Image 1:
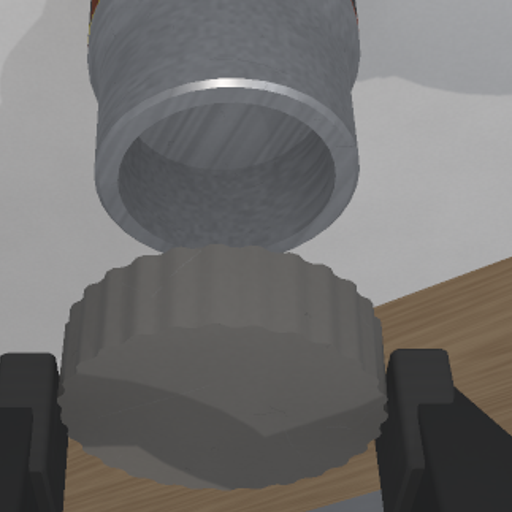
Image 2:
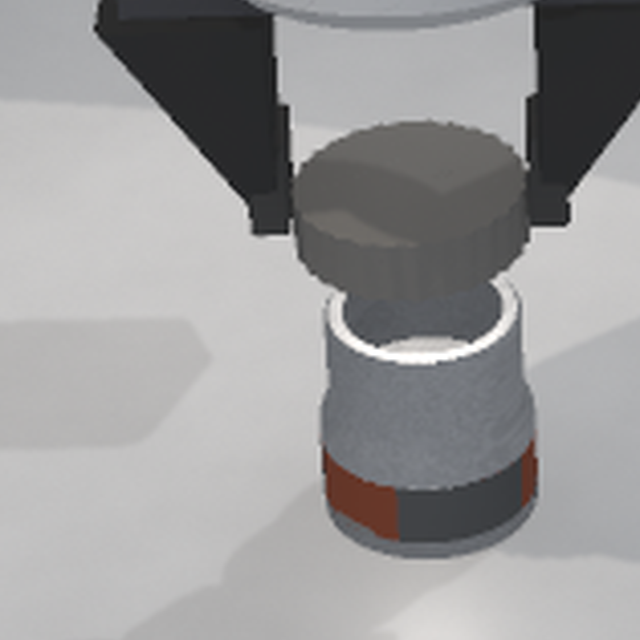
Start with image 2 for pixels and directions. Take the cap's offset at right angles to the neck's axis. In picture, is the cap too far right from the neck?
No
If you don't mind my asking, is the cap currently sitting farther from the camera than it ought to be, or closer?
closer
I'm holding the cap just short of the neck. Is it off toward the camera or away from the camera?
It's off toward the camera.
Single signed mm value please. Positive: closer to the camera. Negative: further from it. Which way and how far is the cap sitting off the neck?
8.3
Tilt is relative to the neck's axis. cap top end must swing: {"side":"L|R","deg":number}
{"side":"R","deg":2}
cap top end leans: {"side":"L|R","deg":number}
{"side":"L","deg":2}
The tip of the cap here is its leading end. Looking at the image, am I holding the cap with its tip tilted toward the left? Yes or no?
No
